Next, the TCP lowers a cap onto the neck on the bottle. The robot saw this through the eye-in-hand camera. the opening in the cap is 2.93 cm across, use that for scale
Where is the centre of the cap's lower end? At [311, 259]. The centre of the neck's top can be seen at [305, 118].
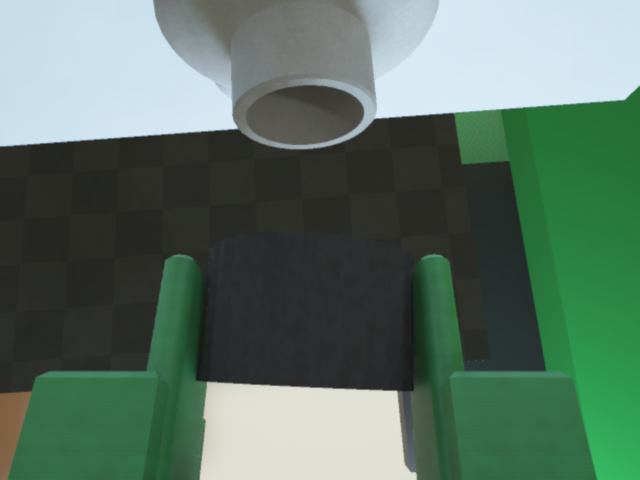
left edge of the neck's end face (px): [236, 122]
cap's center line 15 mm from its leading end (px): [306, 351]

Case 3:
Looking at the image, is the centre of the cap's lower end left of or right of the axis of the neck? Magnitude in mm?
0.5 mm left
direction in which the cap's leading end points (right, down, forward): [0.05, -0.96, 0.26]
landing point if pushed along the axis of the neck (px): [301, 96]

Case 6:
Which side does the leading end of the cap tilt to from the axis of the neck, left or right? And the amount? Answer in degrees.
6.5° right

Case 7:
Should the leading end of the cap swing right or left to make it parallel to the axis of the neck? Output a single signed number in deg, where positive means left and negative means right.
6.5
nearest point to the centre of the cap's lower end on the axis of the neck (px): [315, 269]

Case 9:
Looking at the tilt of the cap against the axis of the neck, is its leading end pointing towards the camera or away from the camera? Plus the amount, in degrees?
0.4° away
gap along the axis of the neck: 30.5 mm

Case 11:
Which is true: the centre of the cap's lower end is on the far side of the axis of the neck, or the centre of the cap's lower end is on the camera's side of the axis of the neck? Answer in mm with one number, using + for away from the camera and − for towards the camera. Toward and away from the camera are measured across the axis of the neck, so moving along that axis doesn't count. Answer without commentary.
-8.1

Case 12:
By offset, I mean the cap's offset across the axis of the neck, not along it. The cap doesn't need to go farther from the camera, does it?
Yes, it does.
